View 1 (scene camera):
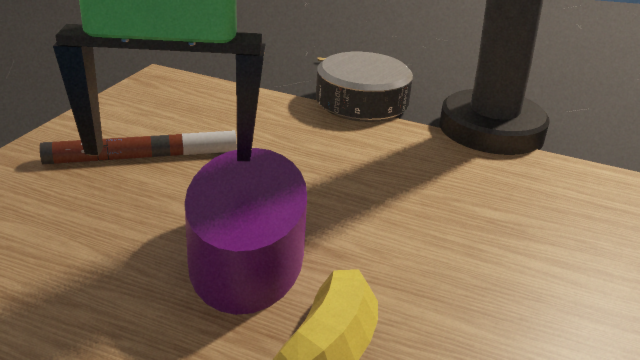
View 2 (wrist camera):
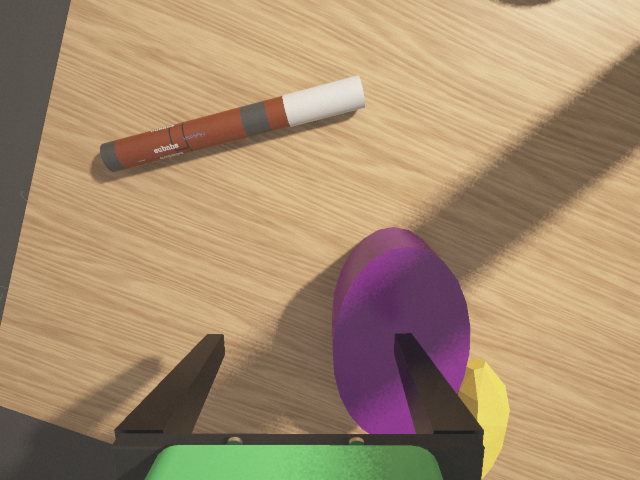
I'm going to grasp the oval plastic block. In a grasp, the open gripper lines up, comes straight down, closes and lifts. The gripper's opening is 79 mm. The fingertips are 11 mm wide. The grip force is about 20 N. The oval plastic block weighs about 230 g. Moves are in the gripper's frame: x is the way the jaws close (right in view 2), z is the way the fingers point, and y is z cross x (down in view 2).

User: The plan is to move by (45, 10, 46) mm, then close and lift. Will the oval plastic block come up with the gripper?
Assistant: Yes.
